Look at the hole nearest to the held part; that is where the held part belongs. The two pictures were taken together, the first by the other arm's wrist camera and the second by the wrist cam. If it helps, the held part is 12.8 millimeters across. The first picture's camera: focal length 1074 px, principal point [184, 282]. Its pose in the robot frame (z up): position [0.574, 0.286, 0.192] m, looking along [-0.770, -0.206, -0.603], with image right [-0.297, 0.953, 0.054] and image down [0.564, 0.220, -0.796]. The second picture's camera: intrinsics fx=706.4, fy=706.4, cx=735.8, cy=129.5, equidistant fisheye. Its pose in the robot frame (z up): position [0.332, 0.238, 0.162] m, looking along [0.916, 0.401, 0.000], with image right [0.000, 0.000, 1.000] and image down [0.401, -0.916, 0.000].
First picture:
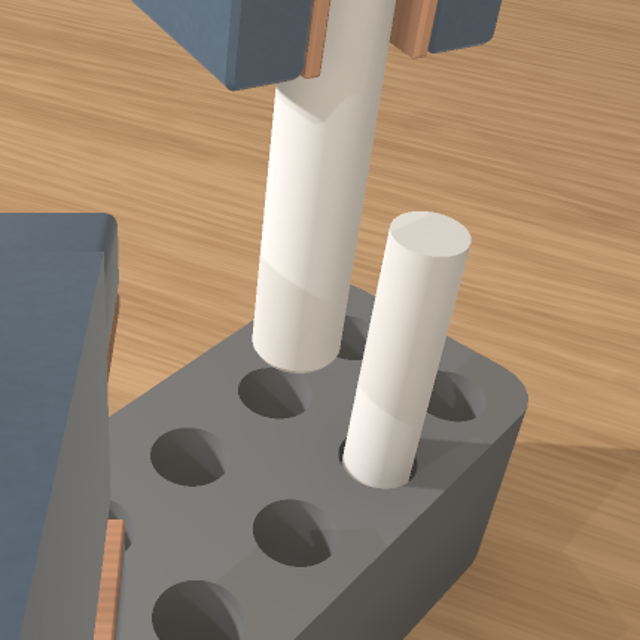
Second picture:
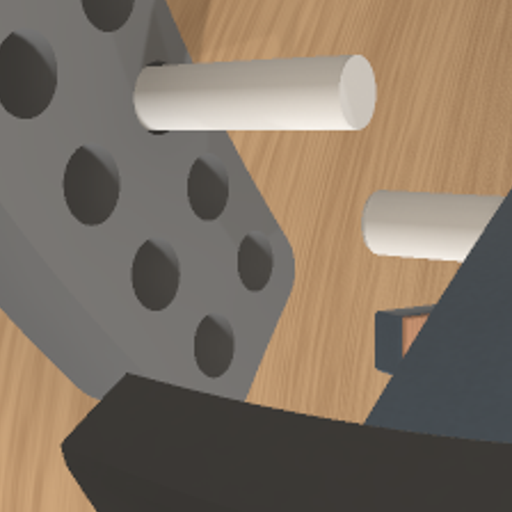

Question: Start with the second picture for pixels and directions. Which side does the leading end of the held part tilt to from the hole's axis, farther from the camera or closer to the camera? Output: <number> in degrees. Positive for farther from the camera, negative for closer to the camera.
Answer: -1
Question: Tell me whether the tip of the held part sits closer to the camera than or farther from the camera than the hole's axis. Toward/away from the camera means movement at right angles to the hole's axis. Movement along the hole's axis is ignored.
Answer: farther
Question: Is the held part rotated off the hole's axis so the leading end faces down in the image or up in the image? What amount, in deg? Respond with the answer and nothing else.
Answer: up, 1 degree
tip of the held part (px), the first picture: [295, 346]
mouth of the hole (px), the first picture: [295, 532]
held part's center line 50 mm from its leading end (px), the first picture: [336, 25]
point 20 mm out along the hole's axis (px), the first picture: [309, 450]
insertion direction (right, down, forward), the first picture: [-0.05, 0.80, 0.60]
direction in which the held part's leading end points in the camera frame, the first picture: [-0.03, 0.79, 0.61]
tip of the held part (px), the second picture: [375, 221]
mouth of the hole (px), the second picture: [208, 187]
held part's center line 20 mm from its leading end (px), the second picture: [466, 228]
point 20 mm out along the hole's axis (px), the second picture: [275, 190]
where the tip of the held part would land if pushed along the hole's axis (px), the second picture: [215, 211]
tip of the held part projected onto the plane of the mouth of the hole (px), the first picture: [265, 542]
